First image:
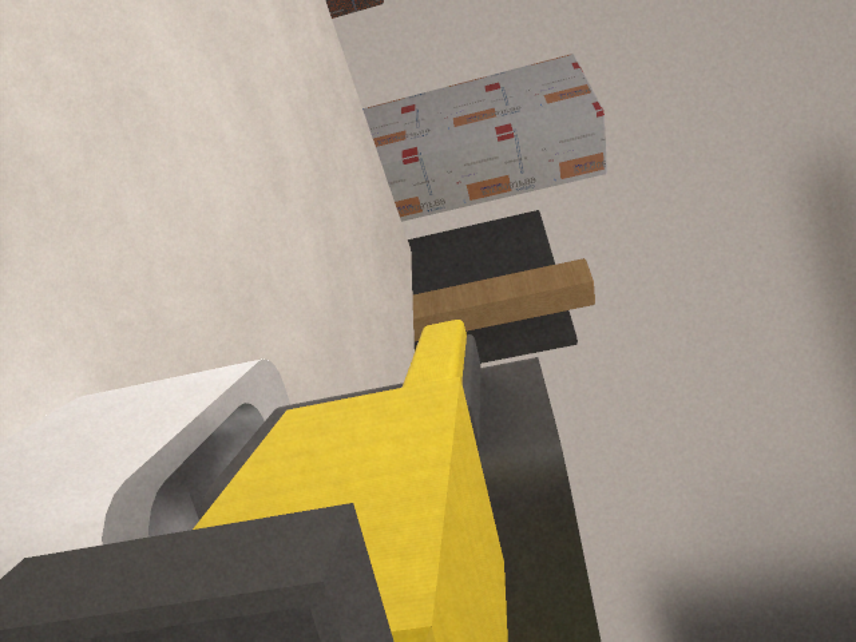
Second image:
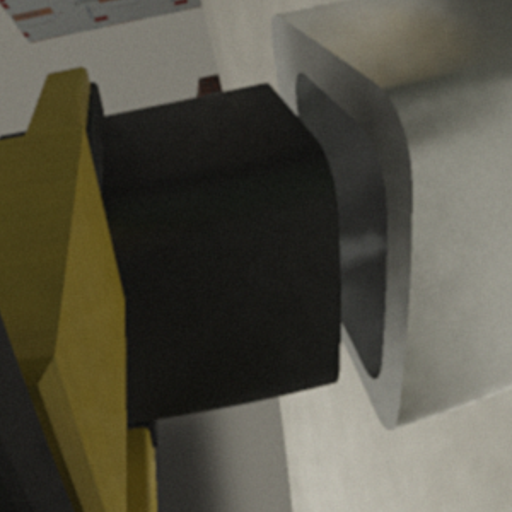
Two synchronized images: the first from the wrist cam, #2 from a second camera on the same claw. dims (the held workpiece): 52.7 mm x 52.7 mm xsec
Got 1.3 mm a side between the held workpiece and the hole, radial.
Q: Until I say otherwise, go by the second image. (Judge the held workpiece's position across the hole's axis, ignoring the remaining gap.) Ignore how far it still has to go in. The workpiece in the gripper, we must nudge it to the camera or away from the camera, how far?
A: Away from the camera, 1.2 mm.

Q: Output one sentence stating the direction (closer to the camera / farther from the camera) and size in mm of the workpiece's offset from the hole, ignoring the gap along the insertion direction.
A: The workpiece is 1.2 mm closer to the camera.

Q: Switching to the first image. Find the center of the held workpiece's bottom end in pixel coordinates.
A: [283, 554]

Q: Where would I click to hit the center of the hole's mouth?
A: [246, 554]

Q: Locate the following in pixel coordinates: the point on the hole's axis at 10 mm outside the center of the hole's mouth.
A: [290, 547]

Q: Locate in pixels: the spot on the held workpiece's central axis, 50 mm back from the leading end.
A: [515, 518]

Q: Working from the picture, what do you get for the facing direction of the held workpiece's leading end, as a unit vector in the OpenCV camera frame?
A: [-0.97, 0.20, 0.14]

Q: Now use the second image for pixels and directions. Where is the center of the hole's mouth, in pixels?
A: [338, 219]

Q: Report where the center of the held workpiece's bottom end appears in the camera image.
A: [302, 226]

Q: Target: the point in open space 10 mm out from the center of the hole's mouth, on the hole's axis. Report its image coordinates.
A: [293, 230]

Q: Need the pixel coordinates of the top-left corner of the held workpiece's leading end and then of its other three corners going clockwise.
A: [260, 72], [335, 162], [339, 401], [281, 263]

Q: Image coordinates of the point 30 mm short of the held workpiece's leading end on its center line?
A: [161, 255]

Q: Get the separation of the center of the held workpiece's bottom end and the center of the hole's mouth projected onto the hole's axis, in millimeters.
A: 8.3 mm

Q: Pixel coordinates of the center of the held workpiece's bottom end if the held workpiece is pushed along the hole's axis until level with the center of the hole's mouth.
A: [339, 217]

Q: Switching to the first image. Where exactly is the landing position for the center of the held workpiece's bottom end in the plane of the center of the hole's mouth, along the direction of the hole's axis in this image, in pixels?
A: [246, 560]
